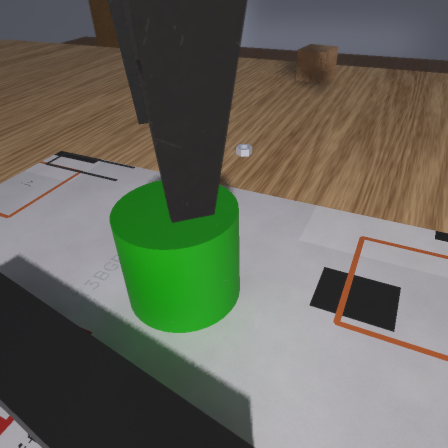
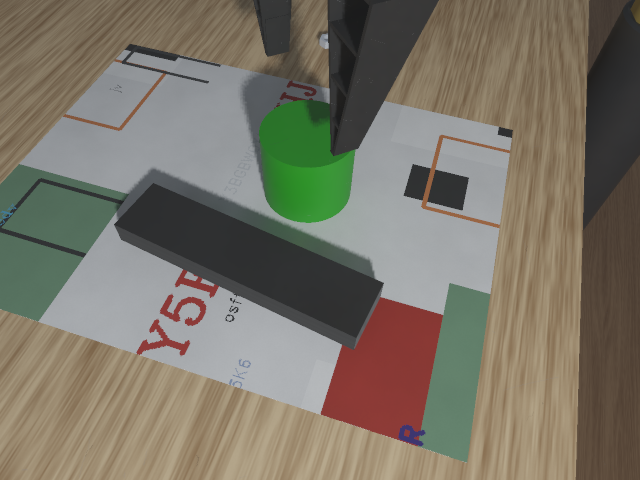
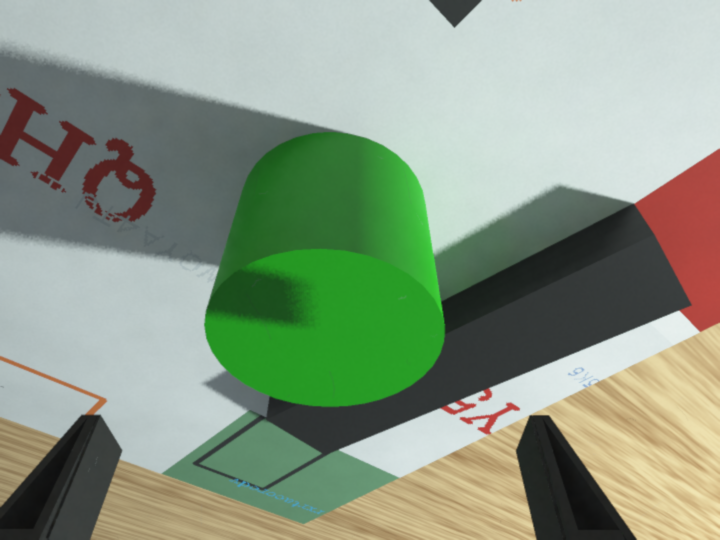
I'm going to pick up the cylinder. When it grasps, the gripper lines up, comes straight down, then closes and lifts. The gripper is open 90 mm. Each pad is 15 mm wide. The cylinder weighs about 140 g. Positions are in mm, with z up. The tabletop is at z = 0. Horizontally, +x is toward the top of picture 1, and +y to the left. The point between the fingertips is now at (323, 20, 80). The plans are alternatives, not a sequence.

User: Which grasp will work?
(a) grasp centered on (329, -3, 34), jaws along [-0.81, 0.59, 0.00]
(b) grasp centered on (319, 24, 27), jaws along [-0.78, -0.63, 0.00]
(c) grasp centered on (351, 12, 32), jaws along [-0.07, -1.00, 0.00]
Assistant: (b)
